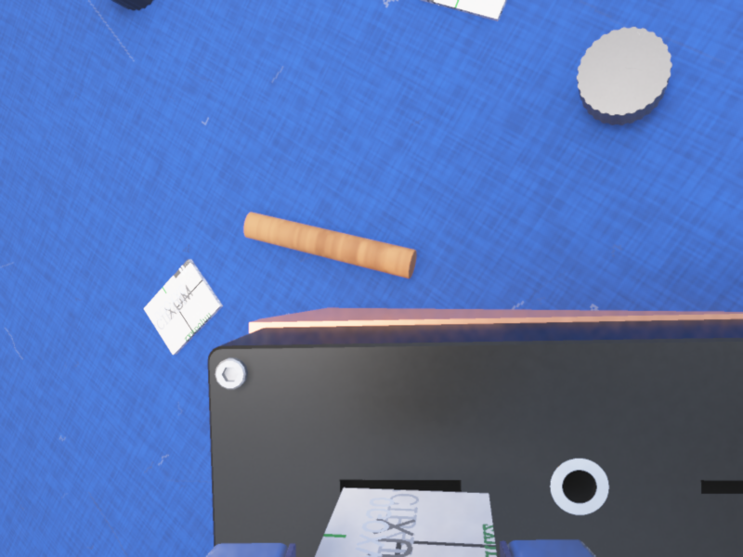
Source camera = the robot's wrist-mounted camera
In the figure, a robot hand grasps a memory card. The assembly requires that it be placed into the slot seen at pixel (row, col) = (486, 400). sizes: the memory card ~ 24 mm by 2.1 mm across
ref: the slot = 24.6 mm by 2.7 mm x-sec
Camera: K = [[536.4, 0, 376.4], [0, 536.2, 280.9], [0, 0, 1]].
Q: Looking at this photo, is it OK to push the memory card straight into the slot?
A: Not yet. Tilt the memory card's back end 4° to the right and 4° nearer to the camera, pivoting on its leading end. Shift the memory card 2.7 mm to the left and 6.5 mm further from the camera. Then slide it straight in.
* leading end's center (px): (414, 496)
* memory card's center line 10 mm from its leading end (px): (410, 529)
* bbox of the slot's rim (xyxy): [339, 479, 461, 492]
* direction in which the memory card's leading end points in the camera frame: [0.14, -0.10, 0.98]
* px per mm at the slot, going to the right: 4.9
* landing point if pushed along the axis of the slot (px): (414, 455)
